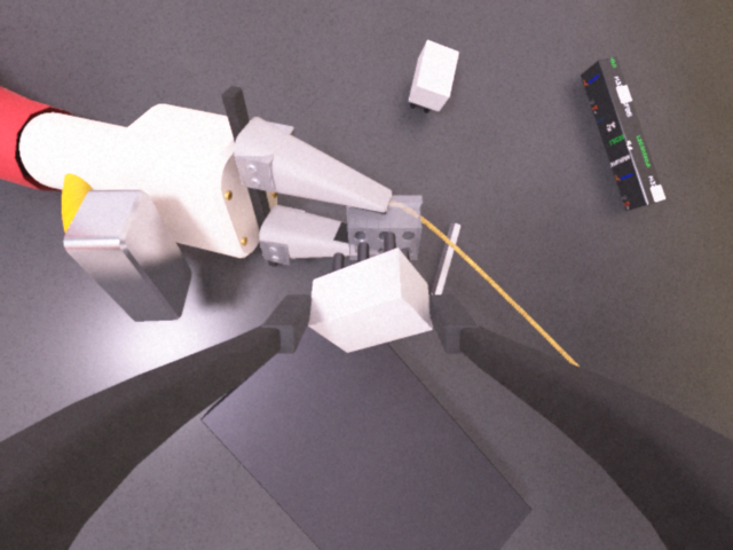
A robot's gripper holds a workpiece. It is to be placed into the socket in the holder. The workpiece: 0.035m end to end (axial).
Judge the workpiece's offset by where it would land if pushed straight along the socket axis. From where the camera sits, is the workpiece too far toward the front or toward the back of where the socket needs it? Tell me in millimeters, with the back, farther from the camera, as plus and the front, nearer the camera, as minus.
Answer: -25 mm
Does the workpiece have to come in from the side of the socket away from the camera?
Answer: No
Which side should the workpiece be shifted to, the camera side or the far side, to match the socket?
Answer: The far side, 25 mm.
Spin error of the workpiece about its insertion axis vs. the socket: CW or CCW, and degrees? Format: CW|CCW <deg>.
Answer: CCW 31
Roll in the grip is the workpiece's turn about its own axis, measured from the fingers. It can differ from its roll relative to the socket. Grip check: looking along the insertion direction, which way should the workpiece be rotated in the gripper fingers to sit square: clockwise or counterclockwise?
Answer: Clockwise
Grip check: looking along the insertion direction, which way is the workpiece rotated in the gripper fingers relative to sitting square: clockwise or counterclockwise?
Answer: Counterclockwise
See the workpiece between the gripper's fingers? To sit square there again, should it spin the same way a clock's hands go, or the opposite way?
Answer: It should spin the same way as a clock's hands, by 31°.
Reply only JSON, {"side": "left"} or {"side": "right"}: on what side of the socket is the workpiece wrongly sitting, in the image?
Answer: {"side": "left"}
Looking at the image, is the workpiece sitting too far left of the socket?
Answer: Yes
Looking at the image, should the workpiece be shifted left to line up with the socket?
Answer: No
